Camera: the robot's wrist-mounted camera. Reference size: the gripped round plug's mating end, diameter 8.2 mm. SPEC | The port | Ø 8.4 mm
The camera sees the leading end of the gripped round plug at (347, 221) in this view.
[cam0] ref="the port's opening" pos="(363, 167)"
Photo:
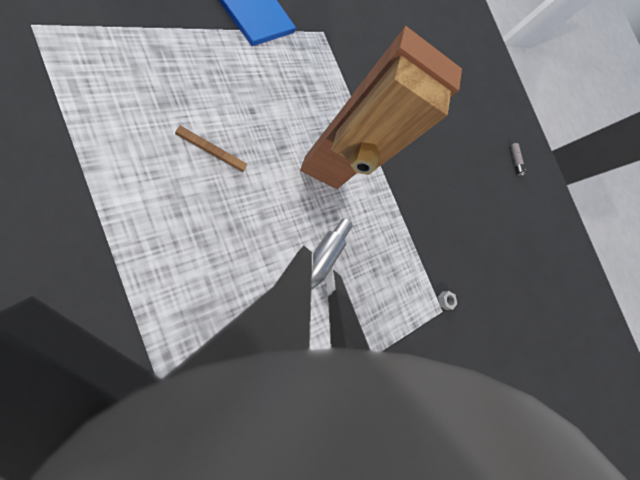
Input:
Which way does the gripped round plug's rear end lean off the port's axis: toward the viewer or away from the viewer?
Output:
toward

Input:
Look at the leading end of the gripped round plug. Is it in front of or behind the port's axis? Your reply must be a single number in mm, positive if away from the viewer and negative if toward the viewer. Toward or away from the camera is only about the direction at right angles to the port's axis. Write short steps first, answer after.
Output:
Leading end at (347, 221), port at (363, 167)
Gap along the axis ≈ 39.6 mm
Pushed straight in, it lands at (361, 168)
Its miss has a component of 1.1 px away from the viewer
Scale that way ≈ 0.94 px/mm
Offset = 1.1 / 0.94 = 1.2 mm
Answer: 1.2

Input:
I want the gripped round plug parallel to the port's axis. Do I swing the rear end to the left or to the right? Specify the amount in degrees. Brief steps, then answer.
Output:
Leading end at (347, 221)
30 mm back along its center line: (322, 260)
If it were straight, that would be at (335, 268)
The difference has a component of 14.7 px to the left
At about 1.79 px/mm, that's 14.7 / 1.79 = 8.2 mm
Its rear end leans asin(8.2 / 30) = 16° that way, so its leading end points to the right
Answer: 16° right
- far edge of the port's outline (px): (362, 171)
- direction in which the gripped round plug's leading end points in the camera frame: [0.51, -0.74, 0.45]
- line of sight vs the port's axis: 54°
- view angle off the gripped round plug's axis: 58°
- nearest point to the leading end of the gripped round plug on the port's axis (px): (349, 221)
